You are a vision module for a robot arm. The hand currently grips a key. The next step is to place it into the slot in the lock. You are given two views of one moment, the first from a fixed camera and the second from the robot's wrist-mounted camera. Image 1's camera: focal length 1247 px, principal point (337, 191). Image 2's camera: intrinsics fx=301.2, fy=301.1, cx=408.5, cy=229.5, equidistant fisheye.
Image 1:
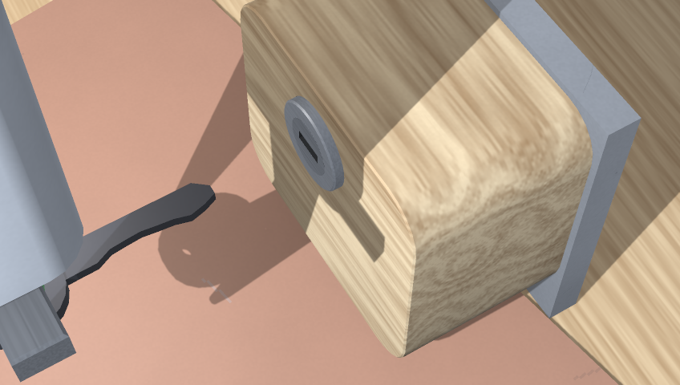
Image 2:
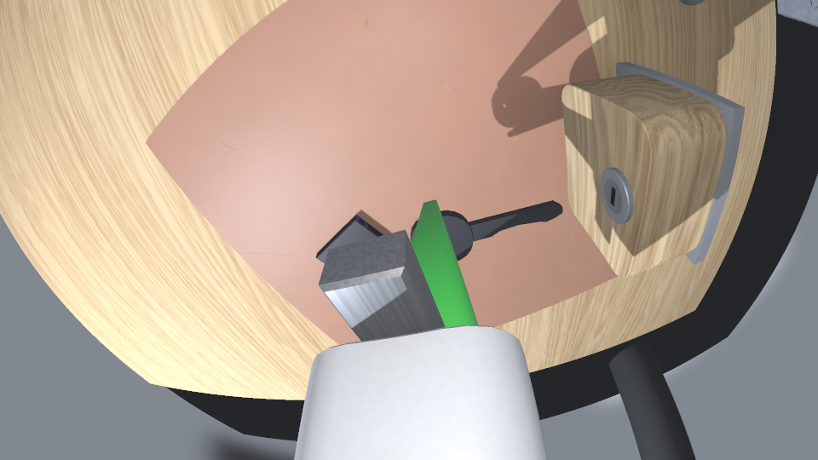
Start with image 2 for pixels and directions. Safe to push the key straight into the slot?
No. Shift the key 0.9 mm down in the image. Then push it straight in.
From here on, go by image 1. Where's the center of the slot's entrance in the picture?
(308, 146)
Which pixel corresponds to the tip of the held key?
(212, 192)
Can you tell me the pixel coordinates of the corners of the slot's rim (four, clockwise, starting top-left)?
(298, 129), (317, 155), (317, 163), (299, 137)
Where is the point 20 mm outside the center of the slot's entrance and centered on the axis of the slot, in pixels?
(222, 188)
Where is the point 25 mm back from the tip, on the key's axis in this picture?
(100, 248)
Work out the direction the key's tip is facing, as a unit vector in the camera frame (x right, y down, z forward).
[0.86, -0.44, 0.27]
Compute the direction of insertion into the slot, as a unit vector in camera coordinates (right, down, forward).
[0.86, -0.43, 0.28]
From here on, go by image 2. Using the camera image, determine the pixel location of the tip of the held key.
(561, 208)
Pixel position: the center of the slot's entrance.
(613, 196)
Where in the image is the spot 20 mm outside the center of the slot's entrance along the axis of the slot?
(567, 209)
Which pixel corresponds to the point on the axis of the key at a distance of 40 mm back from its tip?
(453, 236)
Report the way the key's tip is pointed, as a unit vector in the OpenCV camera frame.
[0.95, -0.24, -0.18]
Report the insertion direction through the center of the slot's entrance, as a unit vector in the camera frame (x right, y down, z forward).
[0.95, -0.25, -0.17]
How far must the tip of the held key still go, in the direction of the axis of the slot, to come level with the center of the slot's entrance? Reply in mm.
21.9 mm
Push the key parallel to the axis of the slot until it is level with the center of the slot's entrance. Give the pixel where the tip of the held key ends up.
(612, 194)
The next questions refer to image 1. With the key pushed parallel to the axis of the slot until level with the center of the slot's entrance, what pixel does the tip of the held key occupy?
(306, 146)
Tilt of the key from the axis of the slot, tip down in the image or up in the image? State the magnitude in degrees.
up, 1°
